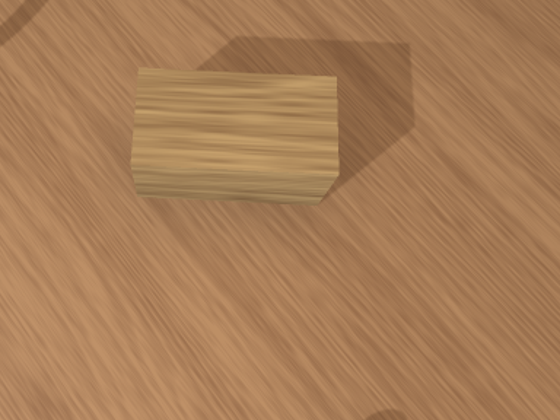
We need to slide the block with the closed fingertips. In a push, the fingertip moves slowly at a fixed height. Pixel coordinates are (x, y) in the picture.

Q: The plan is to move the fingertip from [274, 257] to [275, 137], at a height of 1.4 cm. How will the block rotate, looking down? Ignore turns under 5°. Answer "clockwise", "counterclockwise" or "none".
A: counterclockwise
